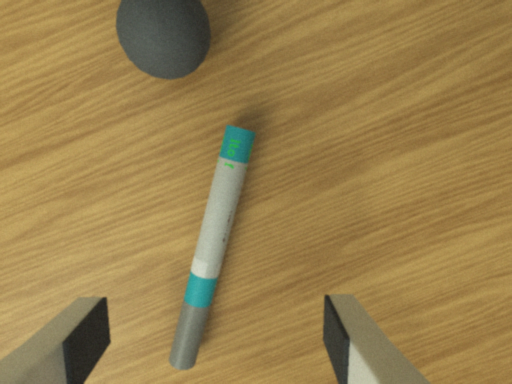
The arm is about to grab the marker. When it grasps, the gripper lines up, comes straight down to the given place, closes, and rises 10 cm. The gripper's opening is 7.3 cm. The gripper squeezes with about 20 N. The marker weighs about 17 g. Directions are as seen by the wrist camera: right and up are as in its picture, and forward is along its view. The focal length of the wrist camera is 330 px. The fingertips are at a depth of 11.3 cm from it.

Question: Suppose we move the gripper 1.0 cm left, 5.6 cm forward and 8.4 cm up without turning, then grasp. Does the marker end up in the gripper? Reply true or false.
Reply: false
